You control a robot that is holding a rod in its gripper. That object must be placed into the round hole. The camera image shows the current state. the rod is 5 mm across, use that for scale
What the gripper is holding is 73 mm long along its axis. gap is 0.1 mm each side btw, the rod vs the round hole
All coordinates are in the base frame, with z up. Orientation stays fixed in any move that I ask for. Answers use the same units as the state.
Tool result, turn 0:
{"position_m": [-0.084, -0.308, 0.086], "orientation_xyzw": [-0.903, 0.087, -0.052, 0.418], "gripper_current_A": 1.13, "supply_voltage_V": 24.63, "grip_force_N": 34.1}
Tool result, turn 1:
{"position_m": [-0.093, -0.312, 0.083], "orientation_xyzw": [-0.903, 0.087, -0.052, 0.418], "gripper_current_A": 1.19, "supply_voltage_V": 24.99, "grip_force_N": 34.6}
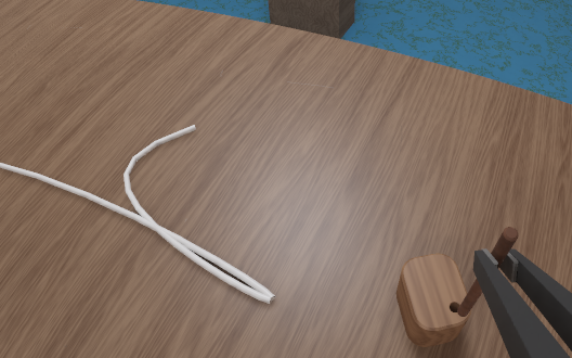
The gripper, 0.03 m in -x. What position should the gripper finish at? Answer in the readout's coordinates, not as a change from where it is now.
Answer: [-0.123, -0.312, 0.083]
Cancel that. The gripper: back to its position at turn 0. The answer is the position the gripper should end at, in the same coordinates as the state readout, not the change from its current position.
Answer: [-0.084, -0.308, 0.086]
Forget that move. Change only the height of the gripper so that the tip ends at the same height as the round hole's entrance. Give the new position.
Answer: [-0.093, -0.312, 0.076]
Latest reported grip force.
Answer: 34.6 N
